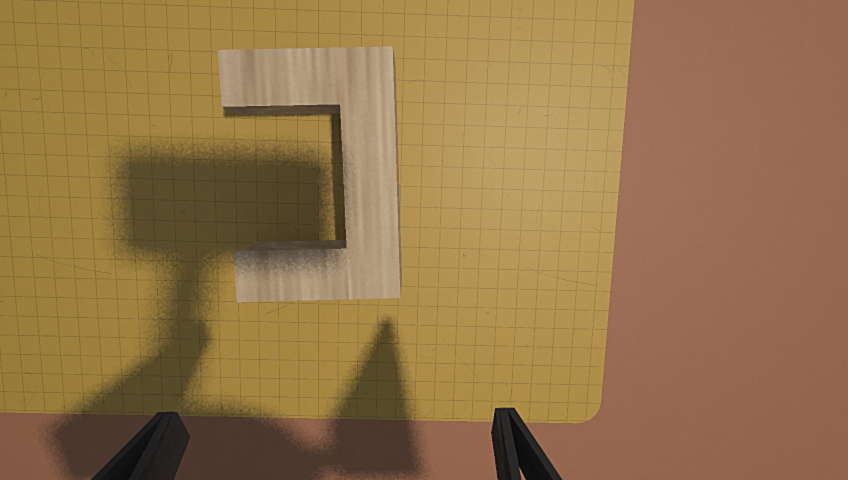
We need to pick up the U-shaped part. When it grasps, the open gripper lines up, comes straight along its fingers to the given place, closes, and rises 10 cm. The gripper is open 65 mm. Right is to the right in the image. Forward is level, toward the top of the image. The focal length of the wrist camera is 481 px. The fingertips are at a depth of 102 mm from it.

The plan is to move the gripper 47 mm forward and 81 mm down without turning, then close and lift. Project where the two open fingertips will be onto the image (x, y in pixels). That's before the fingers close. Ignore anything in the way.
(280, 188) and (459, 187)

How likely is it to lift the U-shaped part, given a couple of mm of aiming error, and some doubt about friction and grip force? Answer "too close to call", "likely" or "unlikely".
likely

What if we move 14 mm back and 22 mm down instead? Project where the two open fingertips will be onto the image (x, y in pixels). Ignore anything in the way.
(228, 430) and (478, 427)

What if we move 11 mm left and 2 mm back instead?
(134, 435) and (442, 431)

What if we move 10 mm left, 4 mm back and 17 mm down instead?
(176, 405) and (440, 401)

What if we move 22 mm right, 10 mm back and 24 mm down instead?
(315, 413) and (561, 410)

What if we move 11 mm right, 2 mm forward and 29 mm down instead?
(275, 363) and (516, 360)
